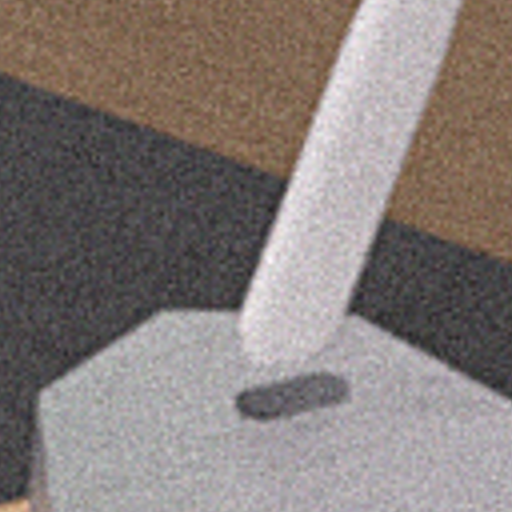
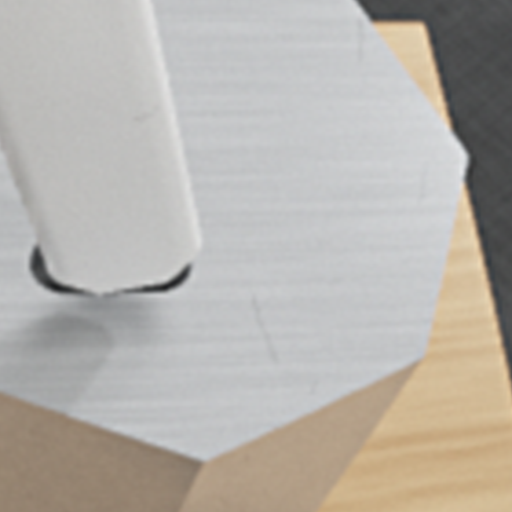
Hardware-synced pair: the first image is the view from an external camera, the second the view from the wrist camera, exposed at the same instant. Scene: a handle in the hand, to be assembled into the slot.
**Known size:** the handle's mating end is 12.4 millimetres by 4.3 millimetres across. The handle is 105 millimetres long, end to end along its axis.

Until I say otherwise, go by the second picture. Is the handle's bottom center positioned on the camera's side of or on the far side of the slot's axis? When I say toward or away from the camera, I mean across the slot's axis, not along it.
camera's side

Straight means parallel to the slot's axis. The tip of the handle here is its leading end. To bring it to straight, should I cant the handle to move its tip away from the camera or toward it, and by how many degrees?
Tip toward the camera, 6.4°

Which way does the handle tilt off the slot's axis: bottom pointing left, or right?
right
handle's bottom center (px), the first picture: (275, 358)
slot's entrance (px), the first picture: (293, 395)
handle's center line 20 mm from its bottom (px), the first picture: (335, 201)
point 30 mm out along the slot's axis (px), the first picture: (323, 169)
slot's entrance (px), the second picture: (111, 262)
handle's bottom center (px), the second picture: (130, 274)
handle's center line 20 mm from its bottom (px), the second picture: (93, 151)
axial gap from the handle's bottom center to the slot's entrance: 3.3 mm
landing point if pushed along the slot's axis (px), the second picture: (125, 292)
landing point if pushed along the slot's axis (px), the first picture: (272, 382)

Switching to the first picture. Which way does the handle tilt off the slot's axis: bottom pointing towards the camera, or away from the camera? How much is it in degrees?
10.2° towards

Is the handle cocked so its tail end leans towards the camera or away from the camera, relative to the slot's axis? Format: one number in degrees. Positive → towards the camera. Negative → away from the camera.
-10.2
